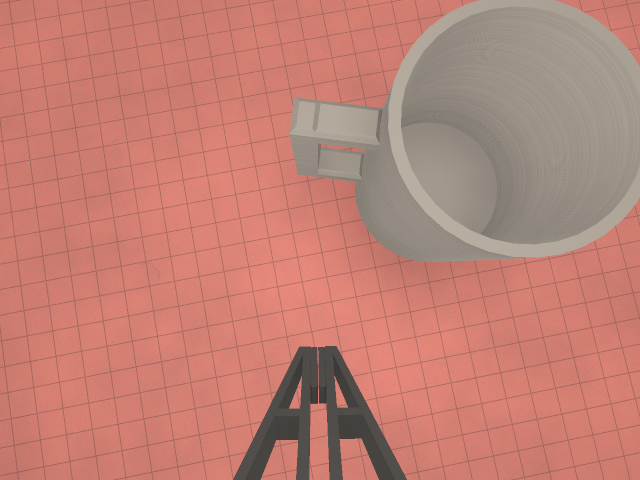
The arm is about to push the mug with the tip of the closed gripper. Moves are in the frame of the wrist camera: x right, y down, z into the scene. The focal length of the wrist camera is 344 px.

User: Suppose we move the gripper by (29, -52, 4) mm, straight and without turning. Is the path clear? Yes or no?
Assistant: No

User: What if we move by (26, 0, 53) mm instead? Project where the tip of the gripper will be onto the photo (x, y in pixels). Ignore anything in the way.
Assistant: (375, 316)

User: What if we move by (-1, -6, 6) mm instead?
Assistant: (314, 330)

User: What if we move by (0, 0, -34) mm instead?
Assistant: (316, 409)

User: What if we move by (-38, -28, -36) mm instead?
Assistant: (125, 273)

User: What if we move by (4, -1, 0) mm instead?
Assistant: (329, 352)

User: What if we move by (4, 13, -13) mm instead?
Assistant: (331, 421)

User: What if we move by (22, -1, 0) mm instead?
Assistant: (391, 350)

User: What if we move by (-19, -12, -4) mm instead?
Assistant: (251, 319)
